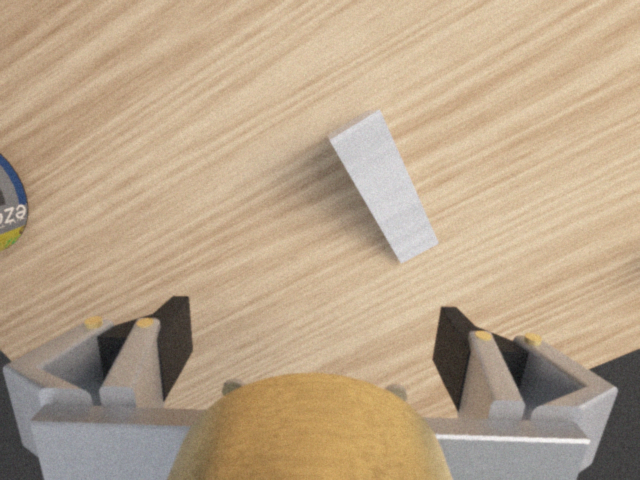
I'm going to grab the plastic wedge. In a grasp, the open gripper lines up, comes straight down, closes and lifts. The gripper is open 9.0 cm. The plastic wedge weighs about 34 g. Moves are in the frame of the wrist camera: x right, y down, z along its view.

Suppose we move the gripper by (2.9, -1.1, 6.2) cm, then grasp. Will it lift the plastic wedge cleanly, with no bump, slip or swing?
No.

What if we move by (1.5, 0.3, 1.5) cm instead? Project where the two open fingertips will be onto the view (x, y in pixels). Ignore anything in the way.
(239, 324) and (461, 333)

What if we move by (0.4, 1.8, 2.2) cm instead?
(218, 356) and (430, 364)
